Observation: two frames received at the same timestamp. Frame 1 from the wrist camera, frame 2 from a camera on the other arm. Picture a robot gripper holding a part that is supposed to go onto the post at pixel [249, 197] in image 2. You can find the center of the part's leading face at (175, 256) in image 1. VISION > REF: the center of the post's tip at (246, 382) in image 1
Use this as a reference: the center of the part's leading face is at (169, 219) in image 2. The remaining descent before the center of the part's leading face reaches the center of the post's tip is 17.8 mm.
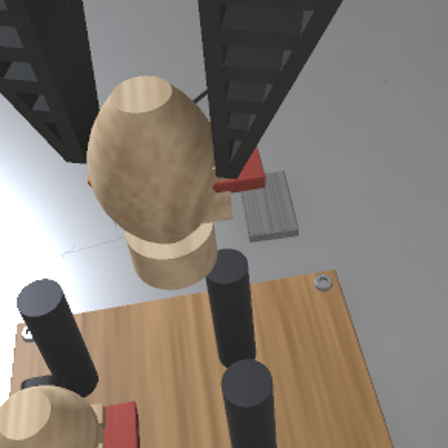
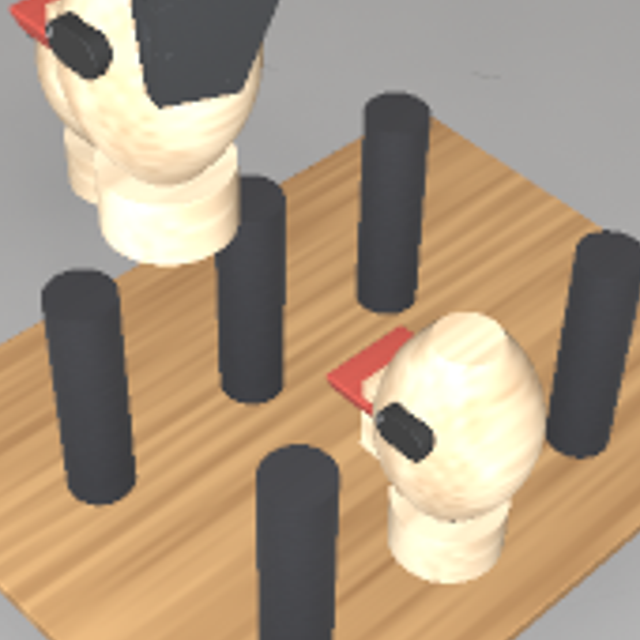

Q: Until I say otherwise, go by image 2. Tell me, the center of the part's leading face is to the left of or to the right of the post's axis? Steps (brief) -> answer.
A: Leading end at (169, 219), post at (249, 197)
Gap along the axis ≈ 17.8 mm
Pushed straight on, it lands at (175, 308)
Its miss has a component of 77.9 px to the left
Scale that way ≈ 6.4 px/mm
Offset = 77.9 / 6.4 = 12.2 mm
Answer: left

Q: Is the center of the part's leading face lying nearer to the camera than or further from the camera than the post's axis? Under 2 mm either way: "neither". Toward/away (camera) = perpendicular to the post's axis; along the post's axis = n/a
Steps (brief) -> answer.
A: Image 2: leading end at (169, 219), post at (249, 197)
Image 1: leading end at (175, 256), post at (246, 382)
Let g be the gap along the axis, d the offset away from image 2's camera, and s the offset to the right in image 2
s ≈ -12.2 mm
In image 2 it looks -3.1 mm out along the axis: 0.76 g + 0.65 d + 0.02 s = -3.1
In image 1 it looks 30.2 mm out along the axis: 0.48 g - 0.52 d - 0.71 s = 30.2
Solving: g = 17.7 mm, d = -25.1 mm
Answer: nearer
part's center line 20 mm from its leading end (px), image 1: (163, 196)
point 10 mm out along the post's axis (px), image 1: (244, 359)
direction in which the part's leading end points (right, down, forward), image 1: [0.05, 0.72, 0.69]
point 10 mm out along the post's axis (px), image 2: (248, 149)
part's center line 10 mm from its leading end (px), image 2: (166, 165)
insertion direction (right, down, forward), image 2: [-0.07, 0.69, 0.72]
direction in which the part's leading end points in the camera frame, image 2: [-0.07, 0.69, 0.72]
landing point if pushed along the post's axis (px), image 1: (184, 300)

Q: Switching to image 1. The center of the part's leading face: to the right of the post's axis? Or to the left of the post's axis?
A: left

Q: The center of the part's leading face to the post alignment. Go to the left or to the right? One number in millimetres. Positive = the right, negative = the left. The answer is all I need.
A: 11.3
